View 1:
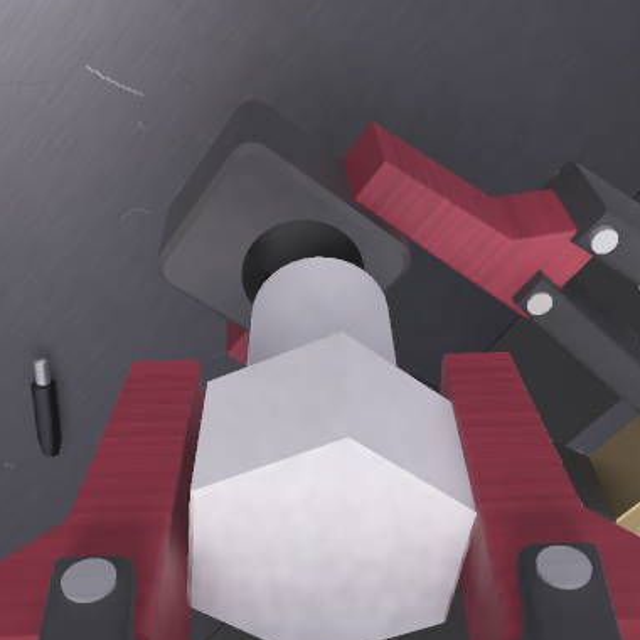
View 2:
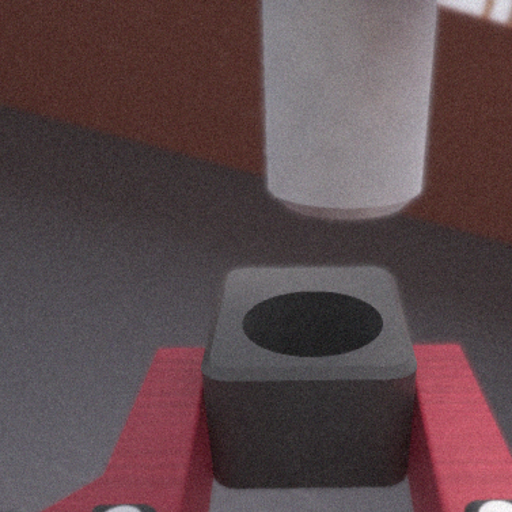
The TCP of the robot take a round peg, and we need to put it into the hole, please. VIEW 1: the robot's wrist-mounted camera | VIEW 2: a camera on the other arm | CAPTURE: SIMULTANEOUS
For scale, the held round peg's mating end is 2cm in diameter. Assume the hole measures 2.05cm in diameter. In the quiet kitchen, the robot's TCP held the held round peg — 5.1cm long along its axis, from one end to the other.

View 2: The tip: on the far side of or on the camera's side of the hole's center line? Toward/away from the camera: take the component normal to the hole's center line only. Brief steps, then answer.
View 2: tip at [343, 201], hole at [312, 321]
View 1: tip at [320, 312], hole at [303, 276]
Let g be the gap along the axis, d the offset away from view 2's camera, and s the offset to the right in view 2
s ≈ 4.2 mm
In view 2 it looks 15.7 mm out along the axis: 0.89 g + 0.46 d - 0.01 s = 15.7
In view 1 it looks 5.3 mm out along the axis: 0.49 g - 0.57 d - 0.66 s = 5.3
Solving: g = 17.3 mm, d = 0.7 mm
So: far side
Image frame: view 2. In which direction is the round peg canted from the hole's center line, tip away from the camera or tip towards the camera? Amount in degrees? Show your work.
If it were straight, the round peg would be seen about 72° from end-on
It's seen about 74° from end-on
Its tail end leans 74 - 72 = 2° away from the camera, so its tip points towards the camera
So: 2° towards
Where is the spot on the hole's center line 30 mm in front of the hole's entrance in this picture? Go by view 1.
[308, 384]
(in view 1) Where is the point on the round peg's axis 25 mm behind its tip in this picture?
[322, 413]
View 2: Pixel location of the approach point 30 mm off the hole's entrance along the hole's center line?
[310, 99]
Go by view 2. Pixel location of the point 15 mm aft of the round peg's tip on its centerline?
[347, 76]
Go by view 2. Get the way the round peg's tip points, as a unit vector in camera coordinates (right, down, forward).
[0.00, 0.84, 0.54]
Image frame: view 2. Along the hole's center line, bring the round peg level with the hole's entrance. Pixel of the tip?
[341, 319]
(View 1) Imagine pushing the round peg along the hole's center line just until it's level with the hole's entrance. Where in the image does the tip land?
[316, 256]
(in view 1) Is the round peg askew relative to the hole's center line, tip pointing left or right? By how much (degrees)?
1° right
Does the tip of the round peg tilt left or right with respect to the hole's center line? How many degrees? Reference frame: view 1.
1° right
